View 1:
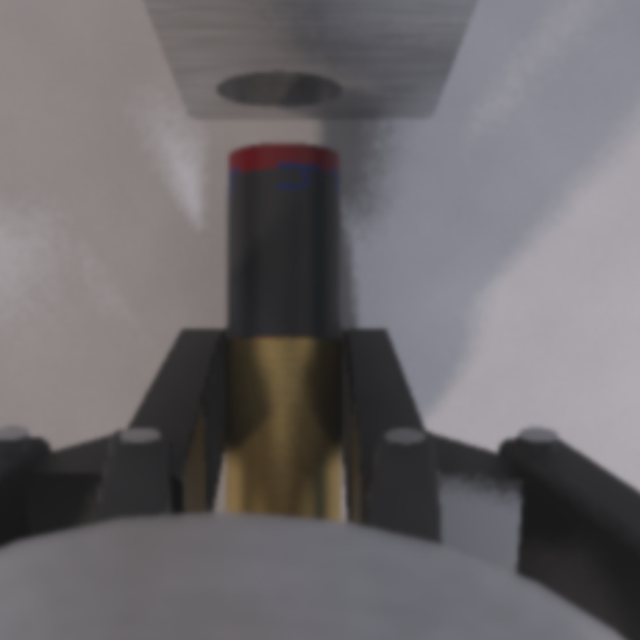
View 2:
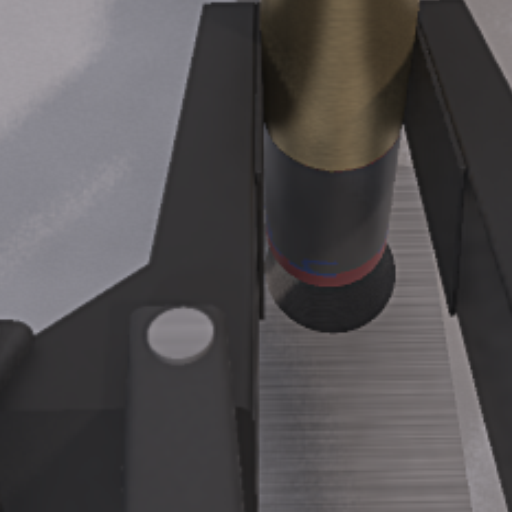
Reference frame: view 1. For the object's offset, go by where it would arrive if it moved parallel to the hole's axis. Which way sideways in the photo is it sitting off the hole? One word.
right

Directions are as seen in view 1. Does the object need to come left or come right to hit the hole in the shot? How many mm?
Left, 0.9 mm
